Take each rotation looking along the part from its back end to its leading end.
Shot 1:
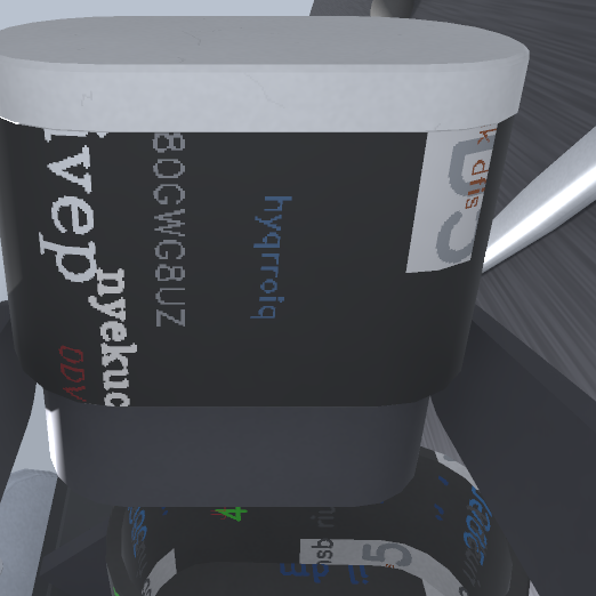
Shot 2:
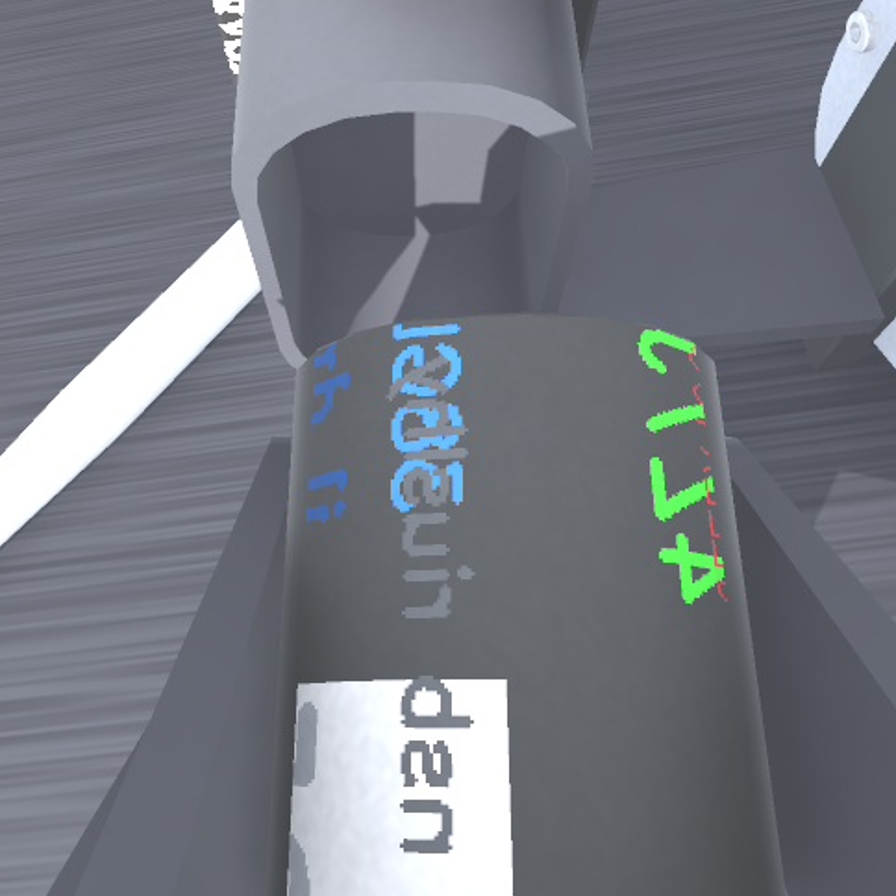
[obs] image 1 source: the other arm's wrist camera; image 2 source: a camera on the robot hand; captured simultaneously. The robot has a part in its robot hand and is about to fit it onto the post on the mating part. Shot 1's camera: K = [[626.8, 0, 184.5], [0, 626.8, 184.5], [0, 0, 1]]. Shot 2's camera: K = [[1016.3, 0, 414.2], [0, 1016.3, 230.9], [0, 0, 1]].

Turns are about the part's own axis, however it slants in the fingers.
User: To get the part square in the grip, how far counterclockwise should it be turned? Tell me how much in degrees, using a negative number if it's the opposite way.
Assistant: -4
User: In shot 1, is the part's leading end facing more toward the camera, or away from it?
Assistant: Toward
